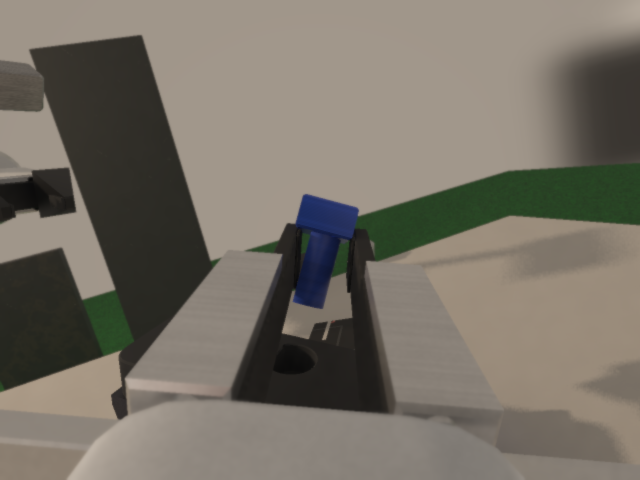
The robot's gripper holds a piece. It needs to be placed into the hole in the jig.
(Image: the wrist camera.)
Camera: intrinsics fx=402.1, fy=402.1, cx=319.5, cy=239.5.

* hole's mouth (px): [291, 358]
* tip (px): [304, 303]
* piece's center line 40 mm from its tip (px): [329, 209]
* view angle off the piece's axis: 86°
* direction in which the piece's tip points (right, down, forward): [-0.26, 0.96, -0.08]
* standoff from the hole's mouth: 11.1 mm
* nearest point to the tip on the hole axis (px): [291, 331]
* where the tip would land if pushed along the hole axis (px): [303, 327]
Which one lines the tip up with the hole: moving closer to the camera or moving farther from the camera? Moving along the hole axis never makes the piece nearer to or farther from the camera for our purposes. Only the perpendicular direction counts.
closer
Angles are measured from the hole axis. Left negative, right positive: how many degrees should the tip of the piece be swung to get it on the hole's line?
13°
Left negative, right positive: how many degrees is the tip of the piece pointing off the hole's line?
-13°
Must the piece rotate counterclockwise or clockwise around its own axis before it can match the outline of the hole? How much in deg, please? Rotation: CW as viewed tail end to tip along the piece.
clockwise, 17°
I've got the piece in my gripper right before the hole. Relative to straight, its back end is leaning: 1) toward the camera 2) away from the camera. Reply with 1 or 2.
2
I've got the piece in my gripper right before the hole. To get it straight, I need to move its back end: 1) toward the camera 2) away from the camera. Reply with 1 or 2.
1
